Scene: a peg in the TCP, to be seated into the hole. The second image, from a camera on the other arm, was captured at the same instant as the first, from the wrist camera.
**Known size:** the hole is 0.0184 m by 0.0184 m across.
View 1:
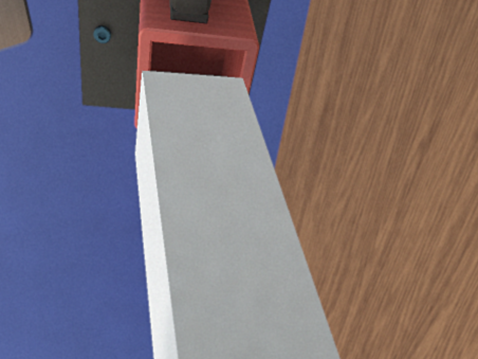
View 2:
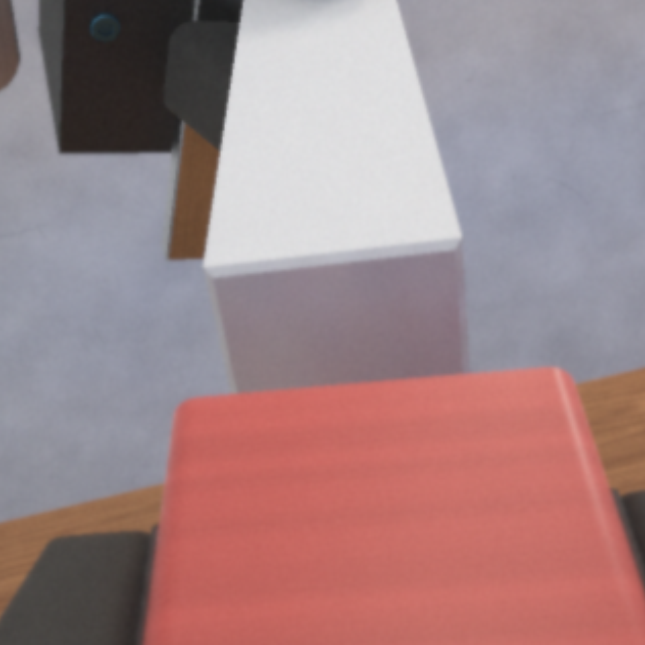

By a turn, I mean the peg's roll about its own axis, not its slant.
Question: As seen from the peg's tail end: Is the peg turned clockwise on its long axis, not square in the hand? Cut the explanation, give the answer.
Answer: yes

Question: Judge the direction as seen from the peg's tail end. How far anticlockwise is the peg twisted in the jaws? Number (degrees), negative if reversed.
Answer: -17
